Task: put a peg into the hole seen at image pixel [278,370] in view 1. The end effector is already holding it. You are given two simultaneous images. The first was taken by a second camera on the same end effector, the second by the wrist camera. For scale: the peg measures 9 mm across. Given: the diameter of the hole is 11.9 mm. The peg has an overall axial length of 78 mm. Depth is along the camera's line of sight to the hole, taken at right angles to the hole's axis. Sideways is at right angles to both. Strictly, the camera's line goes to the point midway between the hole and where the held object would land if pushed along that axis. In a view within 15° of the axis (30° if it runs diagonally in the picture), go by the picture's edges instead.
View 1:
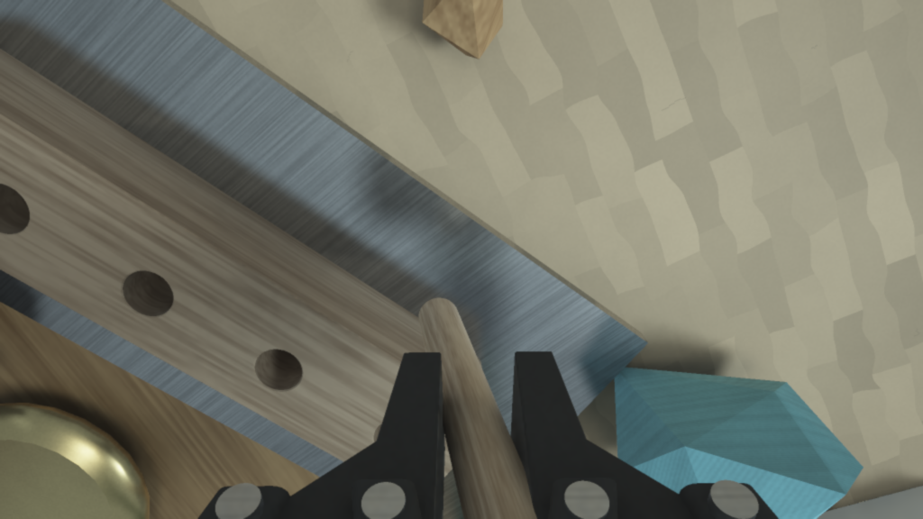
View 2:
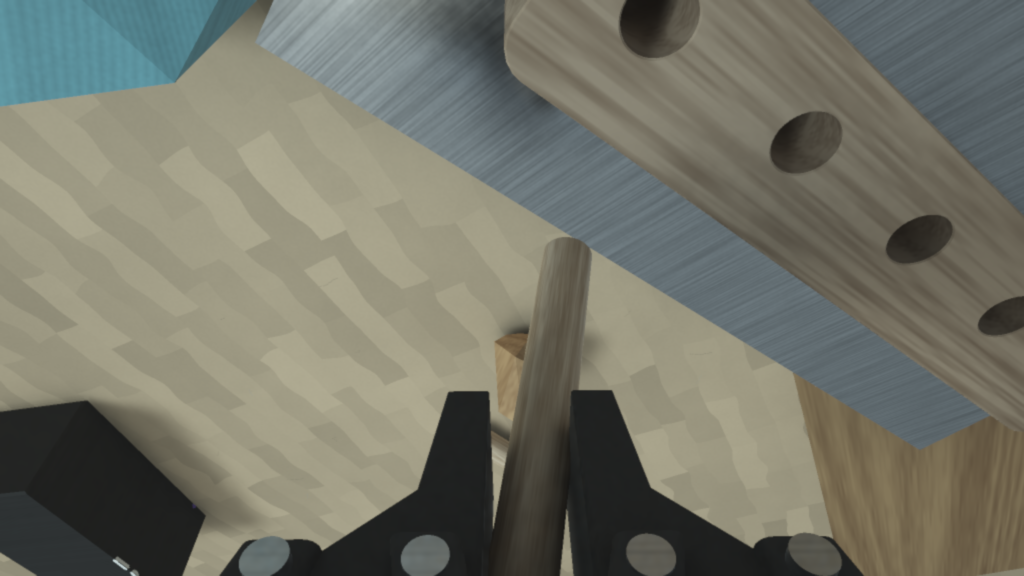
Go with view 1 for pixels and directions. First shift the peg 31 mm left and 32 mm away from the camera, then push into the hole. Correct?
No. Swing the peg's tail end 7° left and 8° away from the camera, pivoting on its tip. Then make that move, and push it straight in.
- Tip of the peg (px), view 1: (438, 316)
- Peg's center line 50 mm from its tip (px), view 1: (480, 448)
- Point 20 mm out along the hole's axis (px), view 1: (249, 420)
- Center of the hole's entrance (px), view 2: (806, 144)
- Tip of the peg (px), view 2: (567, 255)
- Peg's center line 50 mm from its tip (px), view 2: (530, 516)
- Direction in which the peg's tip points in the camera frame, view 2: [0.16, -0.72, 0.68]
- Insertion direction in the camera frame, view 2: [0.00, -0.67, 0.75]
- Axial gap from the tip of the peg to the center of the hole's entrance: 7 mm
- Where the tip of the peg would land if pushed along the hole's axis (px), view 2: (564, 232)
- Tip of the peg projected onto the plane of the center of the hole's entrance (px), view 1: (439, 303)
